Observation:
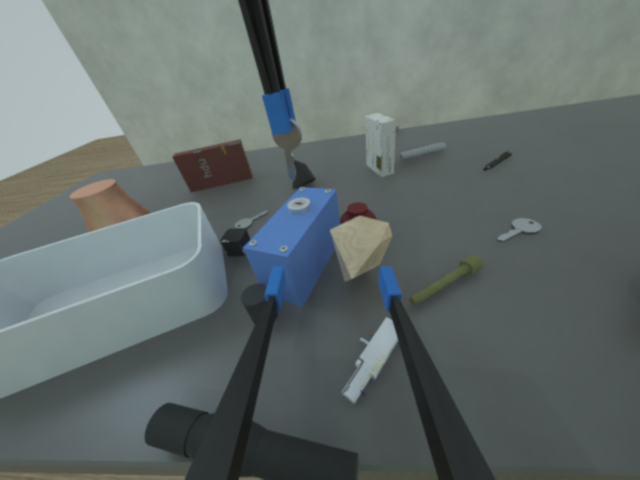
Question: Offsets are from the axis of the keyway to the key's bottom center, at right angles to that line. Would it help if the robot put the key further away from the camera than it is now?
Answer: No
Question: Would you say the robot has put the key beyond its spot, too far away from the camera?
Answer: Yes
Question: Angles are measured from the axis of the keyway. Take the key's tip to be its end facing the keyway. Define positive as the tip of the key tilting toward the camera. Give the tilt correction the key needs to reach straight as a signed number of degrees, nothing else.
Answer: 6
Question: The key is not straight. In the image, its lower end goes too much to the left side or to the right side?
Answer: left
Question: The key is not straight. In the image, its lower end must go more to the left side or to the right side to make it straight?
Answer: right
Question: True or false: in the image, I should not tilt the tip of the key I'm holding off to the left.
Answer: True
